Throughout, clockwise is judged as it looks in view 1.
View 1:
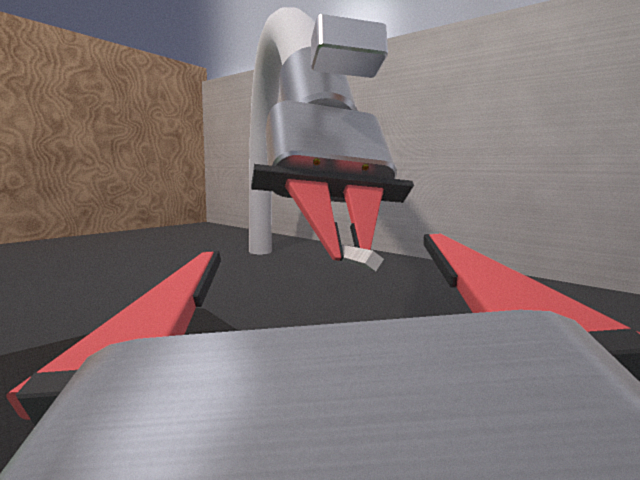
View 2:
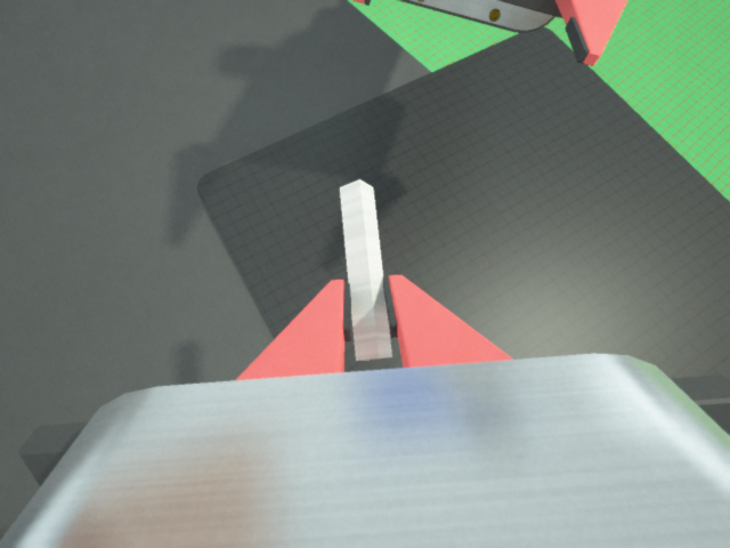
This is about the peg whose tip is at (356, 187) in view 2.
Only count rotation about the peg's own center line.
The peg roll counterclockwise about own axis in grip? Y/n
no
